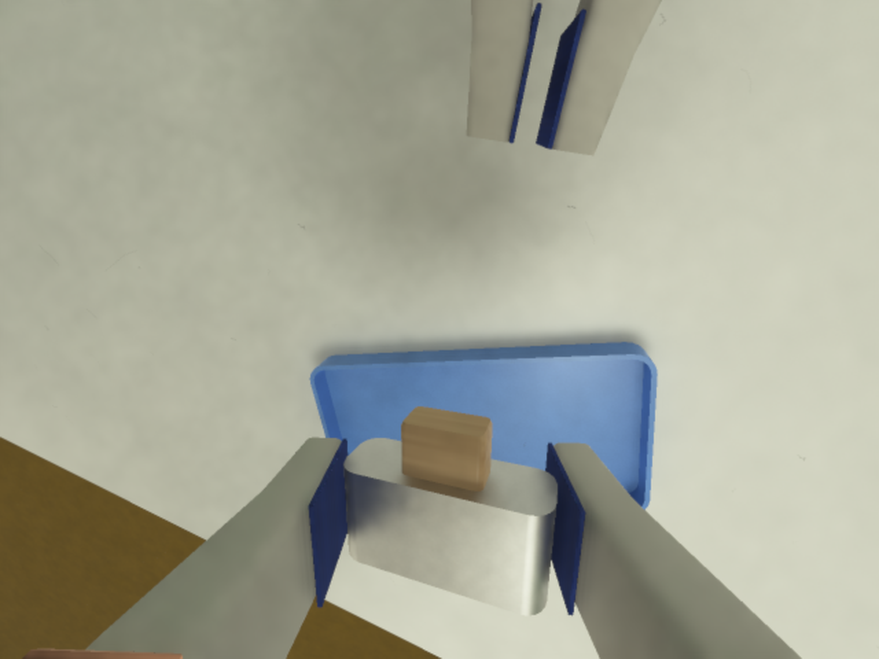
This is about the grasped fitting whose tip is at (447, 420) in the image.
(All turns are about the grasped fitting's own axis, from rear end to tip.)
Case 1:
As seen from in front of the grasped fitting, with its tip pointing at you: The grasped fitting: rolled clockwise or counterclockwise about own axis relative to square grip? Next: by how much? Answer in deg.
Clockwise, 18°
